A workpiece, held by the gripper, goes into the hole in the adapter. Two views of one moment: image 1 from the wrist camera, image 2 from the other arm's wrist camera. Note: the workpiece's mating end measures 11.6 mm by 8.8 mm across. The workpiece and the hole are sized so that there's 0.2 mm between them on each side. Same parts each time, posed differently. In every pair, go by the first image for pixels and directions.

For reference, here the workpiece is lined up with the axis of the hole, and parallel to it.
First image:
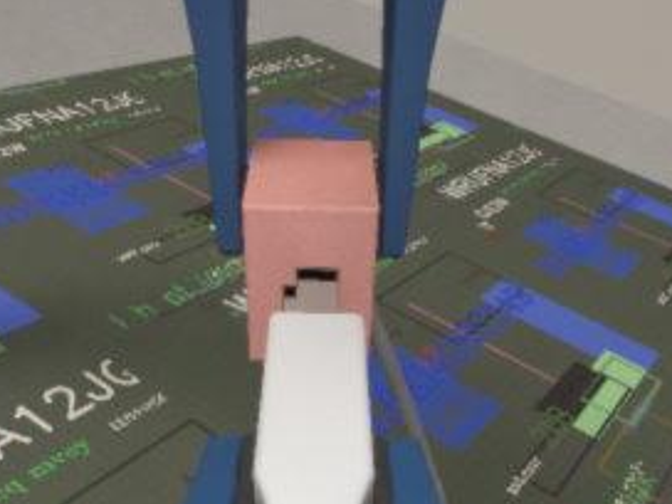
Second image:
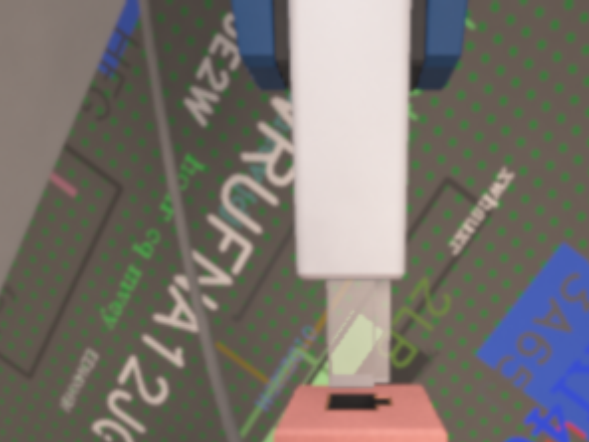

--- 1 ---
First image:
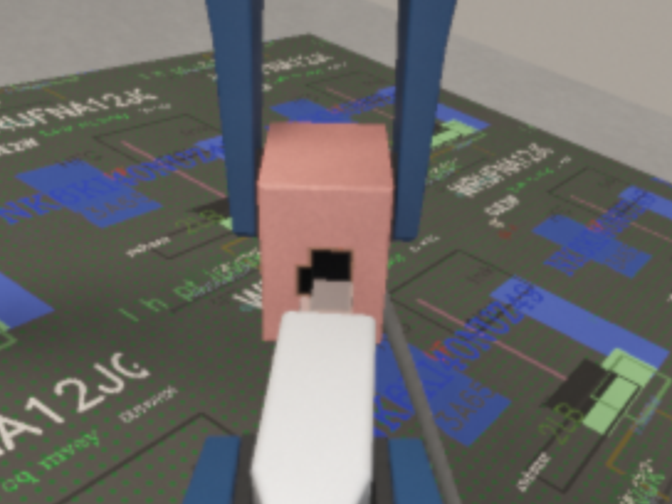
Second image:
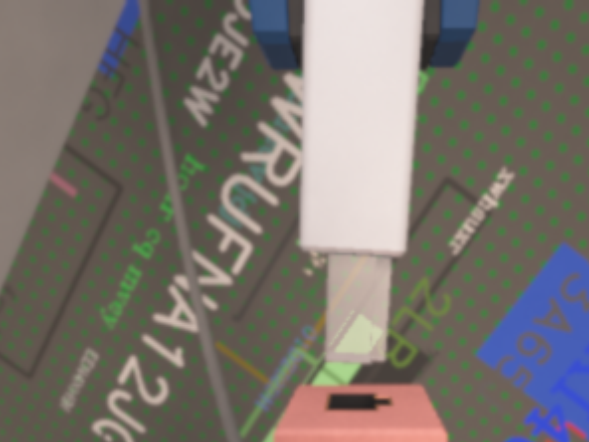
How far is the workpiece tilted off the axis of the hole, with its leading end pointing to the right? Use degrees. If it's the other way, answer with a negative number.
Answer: 3.0
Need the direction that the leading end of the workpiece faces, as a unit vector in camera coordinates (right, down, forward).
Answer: [0.06, -0.64, 0.76]

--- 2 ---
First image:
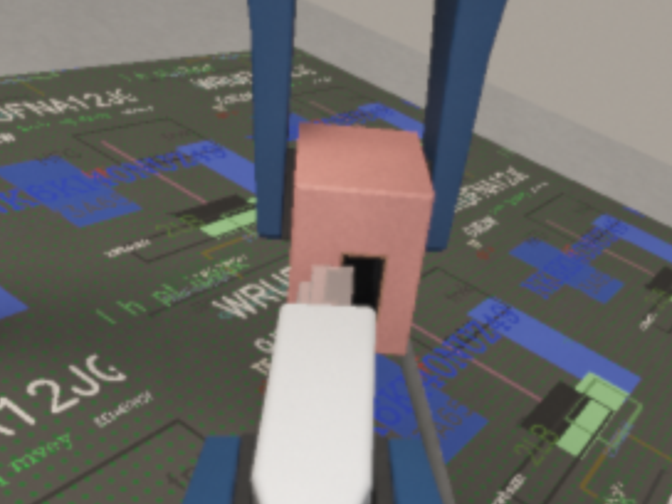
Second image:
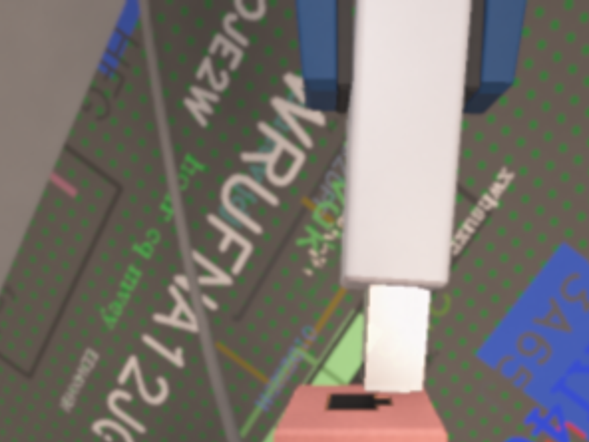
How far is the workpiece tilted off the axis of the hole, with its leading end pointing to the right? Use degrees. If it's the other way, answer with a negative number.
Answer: 3.9
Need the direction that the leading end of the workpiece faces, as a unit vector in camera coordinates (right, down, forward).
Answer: [0.06, -0.70, 0.71]

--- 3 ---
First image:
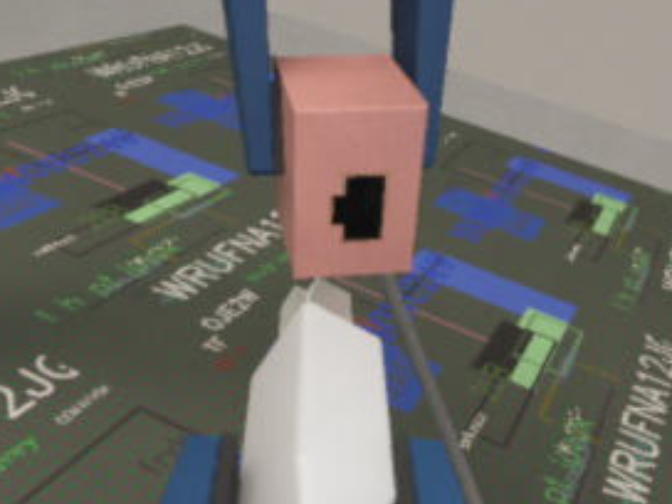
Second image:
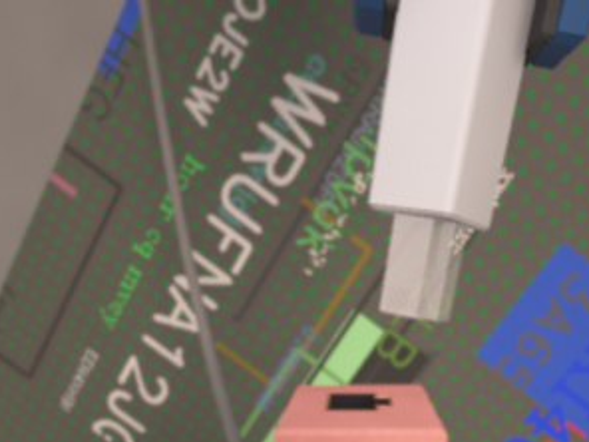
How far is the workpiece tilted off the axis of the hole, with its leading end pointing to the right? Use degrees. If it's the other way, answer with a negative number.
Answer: 8.5
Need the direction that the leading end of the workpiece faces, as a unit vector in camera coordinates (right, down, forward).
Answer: [0.00, -0.64, 0.77]

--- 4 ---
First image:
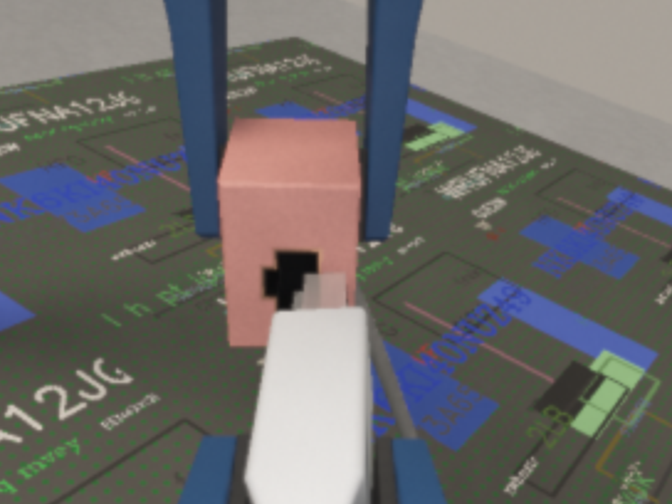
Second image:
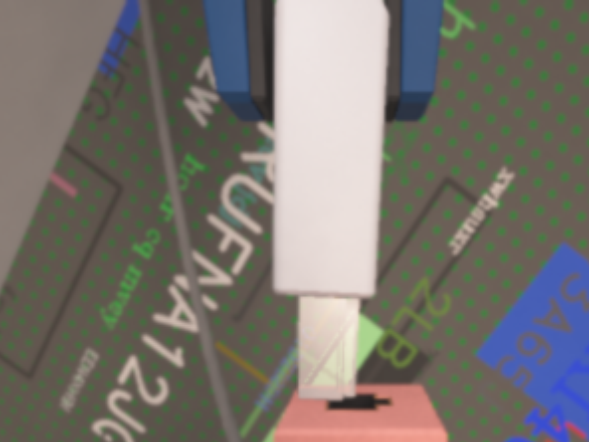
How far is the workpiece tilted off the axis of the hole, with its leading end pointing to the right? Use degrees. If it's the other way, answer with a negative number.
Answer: 2.7
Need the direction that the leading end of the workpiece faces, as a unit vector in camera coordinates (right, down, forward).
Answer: [0.05, -0.67, 0.74]

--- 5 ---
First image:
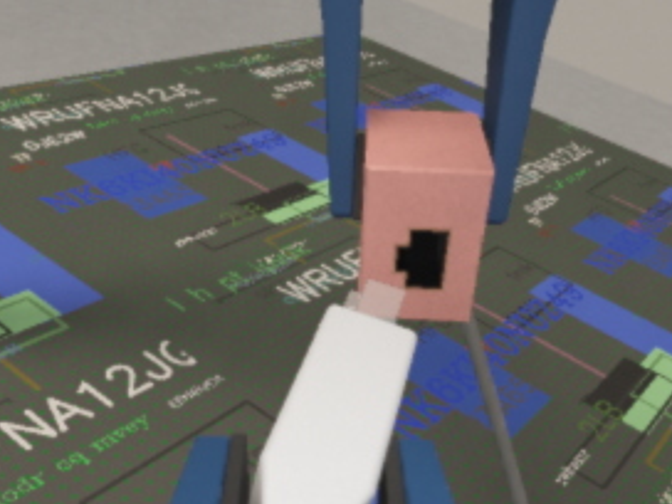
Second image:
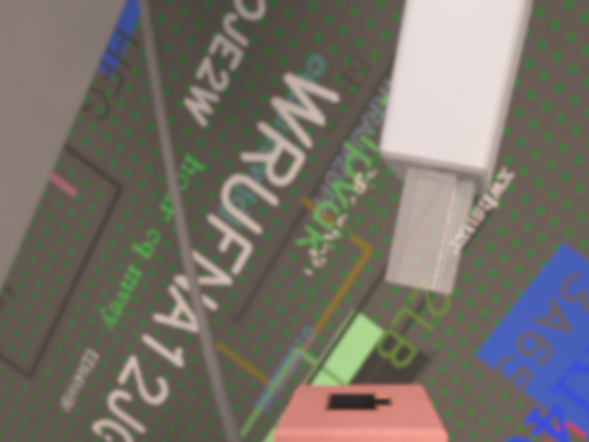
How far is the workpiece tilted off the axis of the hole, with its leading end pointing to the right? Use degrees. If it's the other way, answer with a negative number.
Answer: 10.9
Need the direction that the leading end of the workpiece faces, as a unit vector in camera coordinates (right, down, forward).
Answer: [0.24, -0.63, 0.74]
